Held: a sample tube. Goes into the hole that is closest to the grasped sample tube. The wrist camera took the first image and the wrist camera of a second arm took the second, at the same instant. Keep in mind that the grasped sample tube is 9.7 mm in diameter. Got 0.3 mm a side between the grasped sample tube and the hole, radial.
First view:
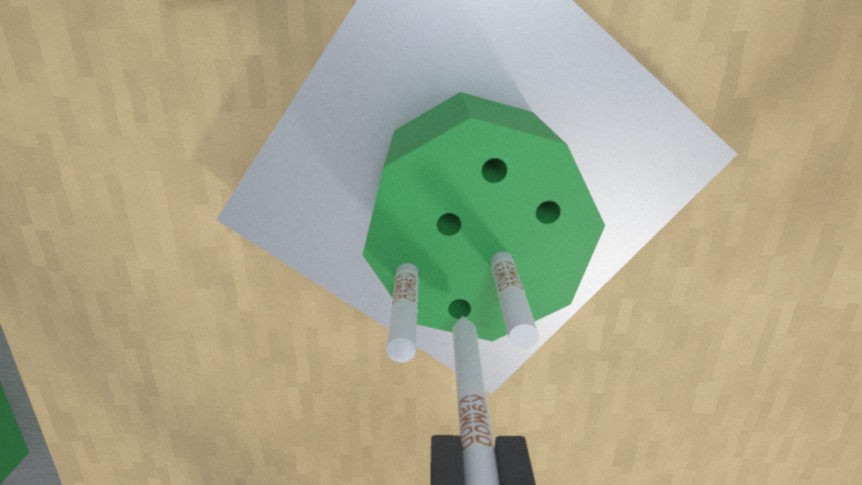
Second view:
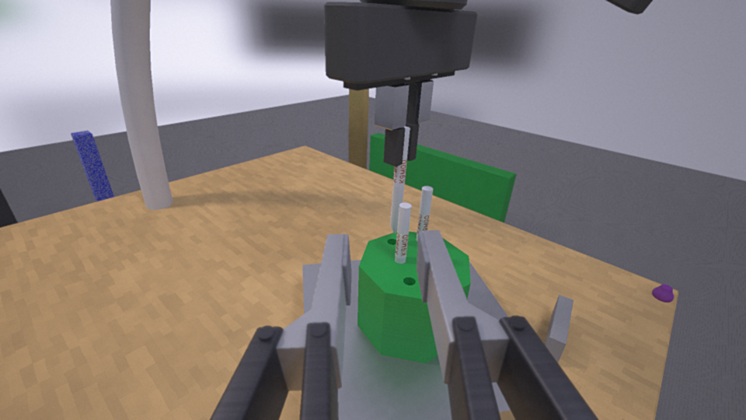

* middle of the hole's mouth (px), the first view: (459, 309)
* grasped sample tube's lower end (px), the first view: (463, 319)
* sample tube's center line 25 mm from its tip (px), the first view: (466, 354)
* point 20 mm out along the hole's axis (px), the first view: (462, 334)
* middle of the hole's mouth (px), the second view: (392, 241)
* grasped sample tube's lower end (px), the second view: (394, 232)
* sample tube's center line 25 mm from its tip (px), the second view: (396, 209)
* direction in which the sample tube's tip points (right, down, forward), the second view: [-0.04, 0.88, 0.48]
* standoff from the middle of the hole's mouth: 0.0115 m
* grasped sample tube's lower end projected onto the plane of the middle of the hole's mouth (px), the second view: (393, 242)
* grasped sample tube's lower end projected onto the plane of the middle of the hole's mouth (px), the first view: (461, 305)

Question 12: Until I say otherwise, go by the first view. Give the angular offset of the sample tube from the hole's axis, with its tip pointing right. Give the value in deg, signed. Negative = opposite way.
0

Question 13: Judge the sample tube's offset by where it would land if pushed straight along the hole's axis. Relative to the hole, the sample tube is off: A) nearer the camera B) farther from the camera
A

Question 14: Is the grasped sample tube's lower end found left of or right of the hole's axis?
right

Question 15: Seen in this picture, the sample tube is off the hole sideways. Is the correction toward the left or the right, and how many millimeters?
Toward the left, 1.0 mm

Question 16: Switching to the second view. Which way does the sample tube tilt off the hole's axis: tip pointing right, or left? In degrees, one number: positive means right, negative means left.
0
